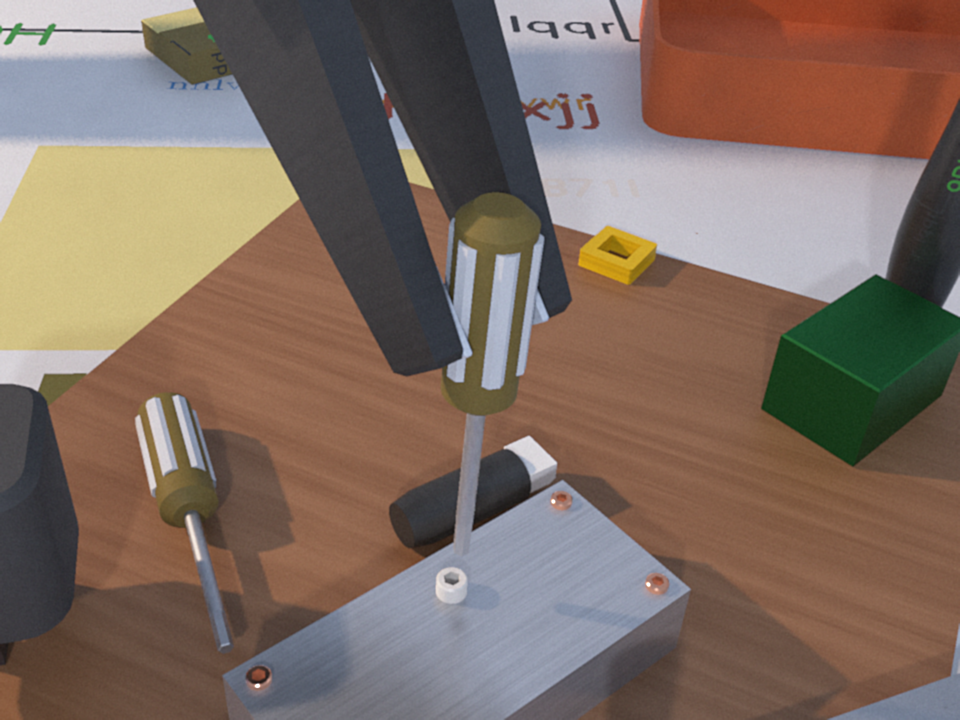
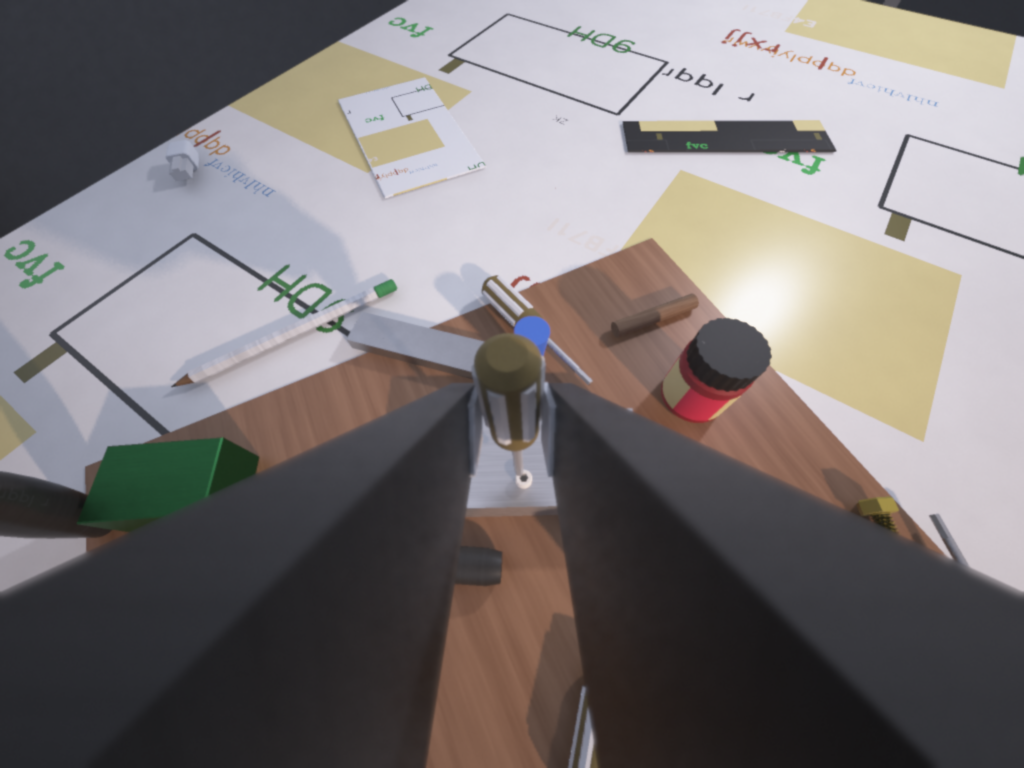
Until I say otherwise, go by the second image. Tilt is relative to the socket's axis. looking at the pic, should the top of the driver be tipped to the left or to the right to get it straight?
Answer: right
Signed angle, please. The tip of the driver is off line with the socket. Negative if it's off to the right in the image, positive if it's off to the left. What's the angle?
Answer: -2°
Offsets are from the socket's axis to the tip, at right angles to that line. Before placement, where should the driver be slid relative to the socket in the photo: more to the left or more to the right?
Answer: It should be slid more to the right.
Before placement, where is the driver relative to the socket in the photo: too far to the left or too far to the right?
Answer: It's too far to the left.
